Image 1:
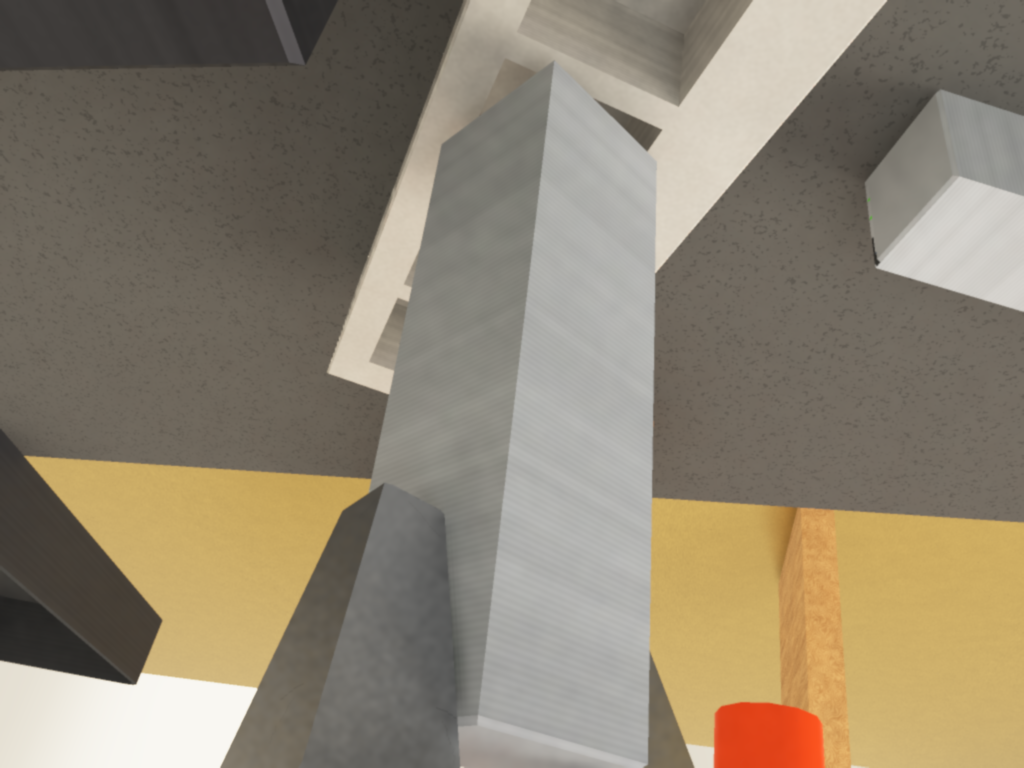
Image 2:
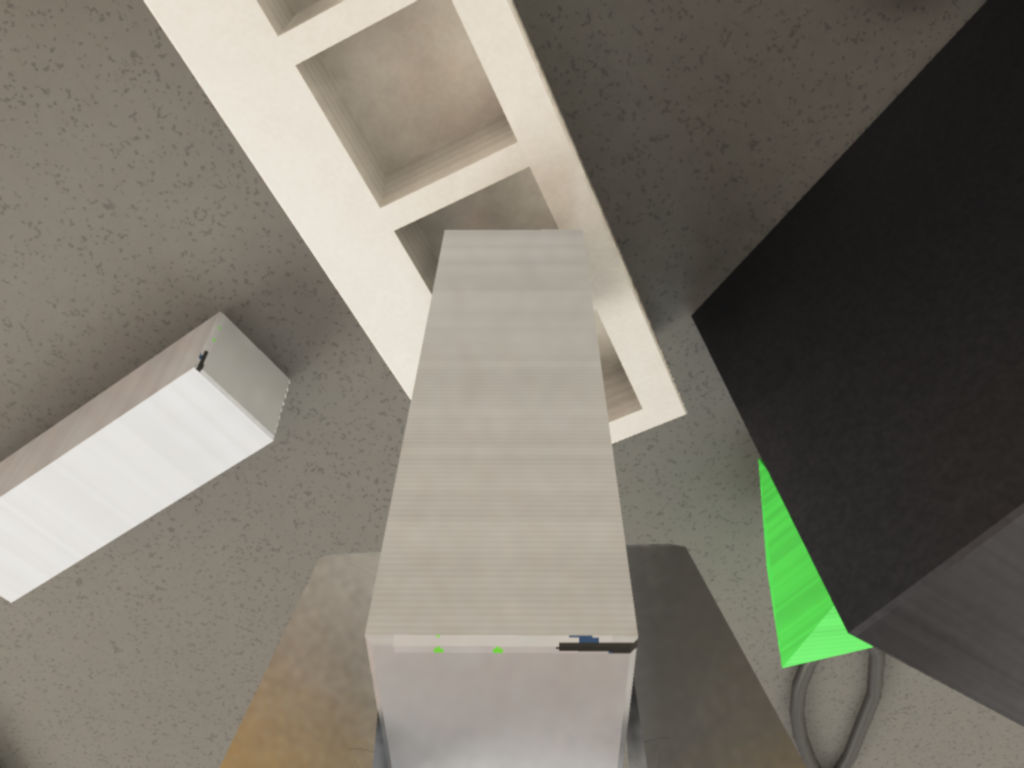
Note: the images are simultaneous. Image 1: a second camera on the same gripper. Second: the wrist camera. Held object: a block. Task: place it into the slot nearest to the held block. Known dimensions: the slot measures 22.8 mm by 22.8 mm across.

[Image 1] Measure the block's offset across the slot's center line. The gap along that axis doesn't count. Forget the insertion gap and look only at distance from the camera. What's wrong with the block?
Too close to the camera.

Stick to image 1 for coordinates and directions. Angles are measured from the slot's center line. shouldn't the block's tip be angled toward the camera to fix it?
no

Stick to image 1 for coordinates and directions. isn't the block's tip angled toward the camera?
yes

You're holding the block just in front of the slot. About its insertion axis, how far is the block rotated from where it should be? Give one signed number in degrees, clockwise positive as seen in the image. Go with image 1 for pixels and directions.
+24°

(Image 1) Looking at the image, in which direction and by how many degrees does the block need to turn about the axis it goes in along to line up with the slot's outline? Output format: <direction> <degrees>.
counterclockwise 24

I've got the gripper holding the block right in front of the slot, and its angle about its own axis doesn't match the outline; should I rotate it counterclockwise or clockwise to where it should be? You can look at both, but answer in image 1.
Rotate it 24° counterclockwise.

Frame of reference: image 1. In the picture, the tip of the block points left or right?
left

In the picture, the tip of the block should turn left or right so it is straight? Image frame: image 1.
right
